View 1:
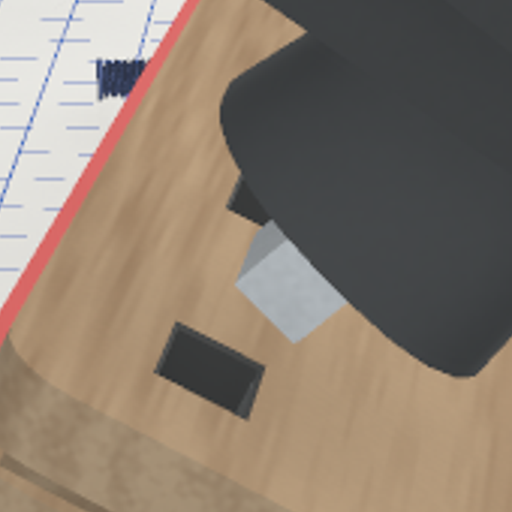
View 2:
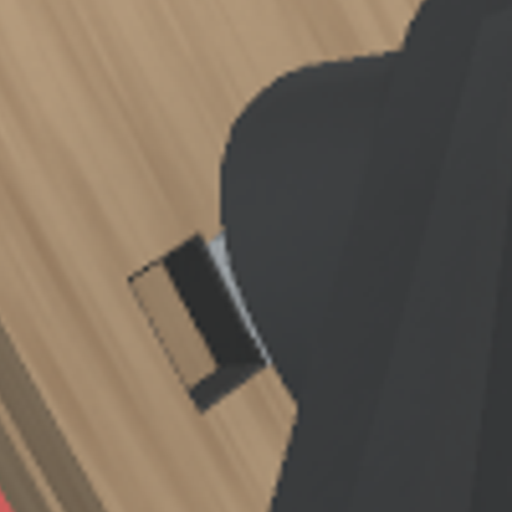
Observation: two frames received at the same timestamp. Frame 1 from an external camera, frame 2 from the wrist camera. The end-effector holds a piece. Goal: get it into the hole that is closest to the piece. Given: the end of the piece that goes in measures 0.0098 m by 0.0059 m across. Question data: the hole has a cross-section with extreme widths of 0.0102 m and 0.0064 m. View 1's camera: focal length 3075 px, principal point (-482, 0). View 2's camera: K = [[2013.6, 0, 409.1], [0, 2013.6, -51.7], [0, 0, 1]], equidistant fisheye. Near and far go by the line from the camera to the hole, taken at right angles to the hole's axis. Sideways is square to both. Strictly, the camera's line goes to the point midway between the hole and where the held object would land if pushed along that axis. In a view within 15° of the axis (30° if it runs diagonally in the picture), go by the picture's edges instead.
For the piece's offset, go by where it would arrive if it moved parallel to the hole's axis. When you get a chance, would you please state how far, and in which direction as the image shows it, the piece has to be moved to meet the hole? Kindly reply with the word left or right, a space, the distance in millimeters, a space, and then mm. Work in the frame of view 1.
left 1 mm
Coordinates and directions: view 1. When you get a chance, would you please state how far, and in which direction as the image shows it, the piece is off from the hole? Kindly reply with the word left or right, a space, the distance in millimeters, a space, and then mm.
right 1 mm
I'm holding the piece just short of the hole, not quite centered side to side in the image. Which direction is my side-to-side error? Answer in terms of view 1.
Rightward.
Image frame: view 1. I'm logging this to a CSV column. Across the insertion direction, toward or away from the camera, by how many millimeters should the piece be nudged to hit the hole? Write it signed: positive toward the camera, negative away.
1
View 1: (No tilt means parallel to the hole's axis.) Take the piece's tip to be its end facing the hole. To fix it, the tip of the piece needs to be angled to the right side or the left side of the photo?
It needs to be angled to the right side.
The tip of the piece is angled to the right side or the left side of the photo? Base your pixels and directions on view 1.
It is angled to the left side.
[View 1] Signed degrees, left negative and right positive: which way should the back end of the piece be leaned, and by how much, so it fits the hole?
-20°
